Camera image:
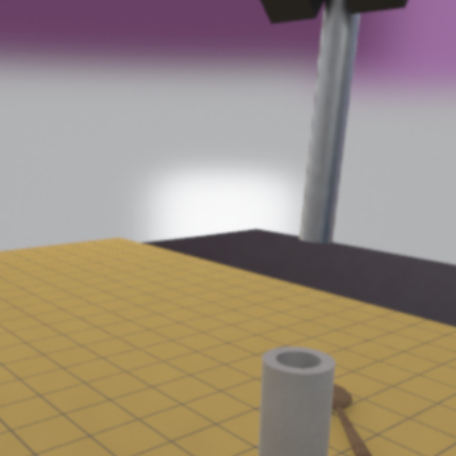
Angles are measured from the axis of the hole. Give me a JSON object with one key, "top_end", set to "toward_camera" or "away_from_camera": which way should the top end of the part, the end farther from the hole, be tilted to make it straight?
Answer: {"top_end": "toward_camera"}
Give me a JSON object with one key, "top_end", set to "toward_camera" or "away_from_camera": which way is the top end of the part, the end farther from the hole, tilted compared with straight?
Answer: {"top_end": "away_from_camera"}
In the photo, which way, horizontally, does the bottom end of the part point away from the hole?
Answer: Left
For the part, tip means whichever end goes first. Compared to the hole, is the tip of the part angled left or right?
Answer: Left.
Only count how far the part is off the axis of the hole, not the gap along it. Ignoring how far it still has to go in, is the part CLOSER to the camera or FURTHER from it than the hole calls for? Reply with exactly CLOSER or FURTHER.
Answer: FURTHER
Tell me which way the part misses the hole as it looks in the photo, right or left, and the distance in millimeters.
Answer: Right, 2.2 millimeters
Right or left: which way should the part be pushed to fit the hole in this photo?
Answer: It should be pushed to the left.
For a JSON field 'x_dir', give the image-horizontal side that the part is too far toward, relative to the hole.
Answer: right
